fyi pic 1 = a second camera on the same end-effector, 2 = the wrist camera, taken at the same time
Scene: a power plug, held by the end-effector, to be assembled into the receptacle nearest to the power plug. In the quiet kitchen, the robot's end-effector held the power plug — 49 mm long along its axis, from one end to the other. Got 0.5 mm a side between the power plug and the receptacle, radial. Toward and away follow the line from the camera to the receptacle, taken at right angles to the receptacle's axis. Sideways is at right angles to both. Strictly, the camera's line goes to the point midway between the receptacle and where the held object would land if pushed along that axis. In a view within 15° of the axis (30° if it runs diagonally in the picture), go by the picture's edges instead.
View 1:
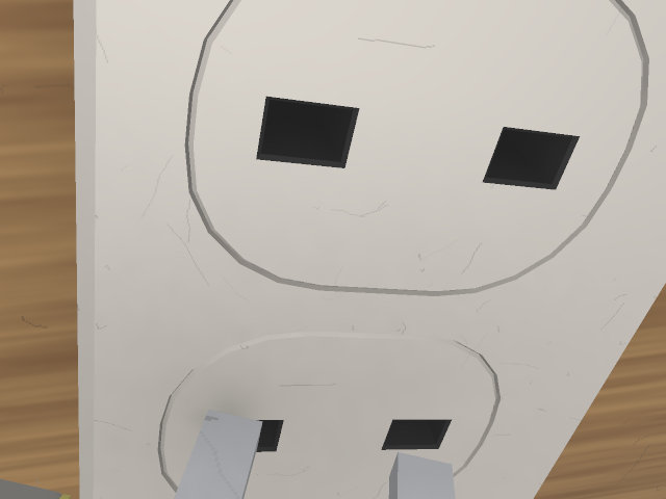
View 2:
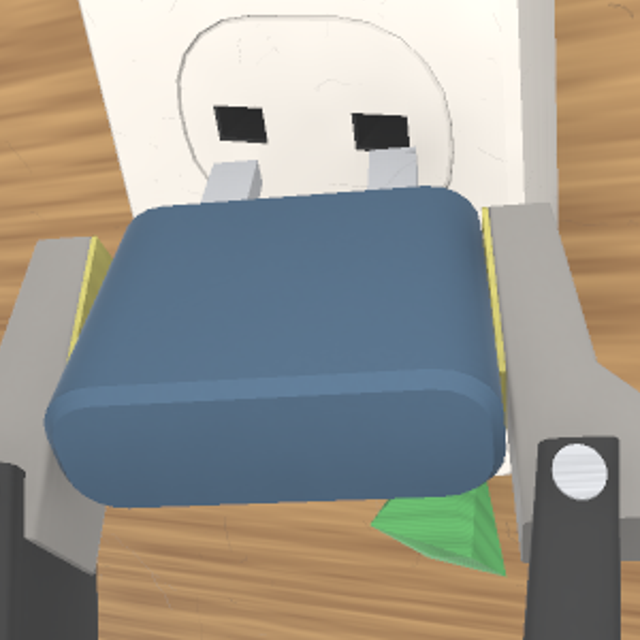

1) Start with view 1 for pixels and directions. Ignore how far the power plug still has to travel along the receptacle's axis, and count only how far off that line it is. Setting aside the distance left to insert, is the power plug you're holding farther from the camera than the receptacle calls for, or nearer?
Nearer
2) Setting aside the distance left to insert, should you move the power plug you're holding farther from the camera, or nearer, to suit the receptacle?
Farther
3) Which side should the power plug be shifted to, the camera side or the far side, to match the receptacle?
The far side, 4 mm.
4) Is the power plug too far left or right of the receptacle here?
left
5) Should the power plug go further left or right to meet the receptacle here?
right
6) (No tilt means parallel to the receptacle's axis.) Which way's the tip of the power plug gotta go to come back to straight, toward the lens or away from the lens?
Toward
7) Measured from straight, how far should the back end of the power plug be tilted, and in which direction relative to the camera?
10°, away from the camera
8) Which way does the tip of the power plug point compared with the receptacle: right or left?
Right
